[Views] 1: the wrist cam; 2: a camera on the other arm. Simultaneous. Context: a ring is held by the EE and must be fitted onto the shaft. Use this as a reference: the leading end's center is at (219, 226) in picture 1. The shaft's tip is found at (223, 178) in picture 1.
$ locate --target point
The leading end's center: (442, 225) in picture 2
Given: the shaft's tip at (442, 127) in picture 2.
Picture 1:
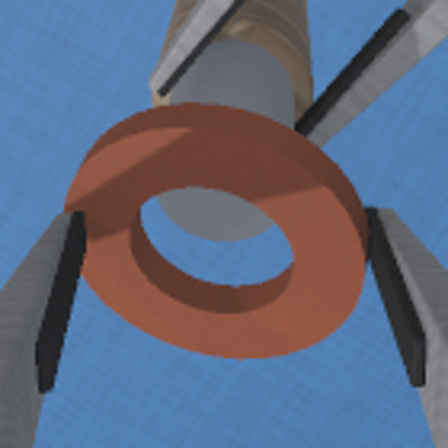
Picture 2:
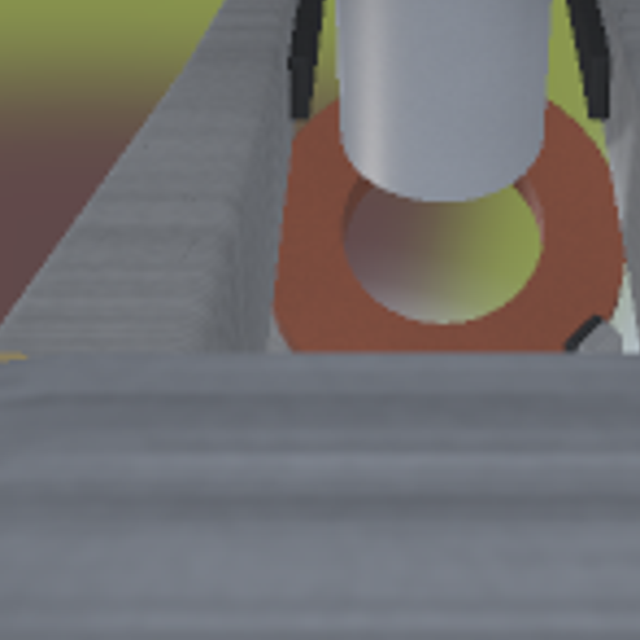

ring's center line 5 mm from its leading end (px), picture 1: (211, 249)
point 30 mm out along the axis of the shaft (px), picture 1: (213, 280)
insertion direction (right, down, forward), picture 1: [0.06, -0.46, 0.89]
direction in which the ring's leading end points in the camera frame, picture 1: [0.24, -0.64, 0.73]
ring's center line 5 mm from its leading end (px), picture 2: (442, 244)
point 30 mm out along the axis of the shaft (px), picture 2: (440, 314)
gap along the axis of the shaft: 15 mm
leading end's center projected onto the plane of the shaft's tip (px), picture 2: (443, 126)
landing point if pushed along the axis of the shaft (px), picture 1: (224, 179)
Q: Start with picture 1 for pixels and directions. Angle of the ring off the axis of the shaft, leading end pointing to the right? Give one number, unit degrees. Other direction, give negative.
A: 9
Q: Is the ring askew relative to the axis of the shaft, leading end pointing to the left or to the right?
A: right
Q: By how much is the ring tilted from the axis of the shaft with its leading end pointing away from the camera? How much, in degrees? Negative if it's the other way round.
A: -15
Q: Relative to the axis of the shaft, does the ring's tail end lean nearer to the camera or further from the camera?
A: further
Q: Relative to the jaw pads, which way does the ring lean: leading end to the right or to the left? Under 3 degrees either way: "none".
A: right
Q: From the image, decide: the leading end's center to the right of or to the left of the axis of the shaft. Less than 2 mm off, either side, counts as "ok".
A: ok
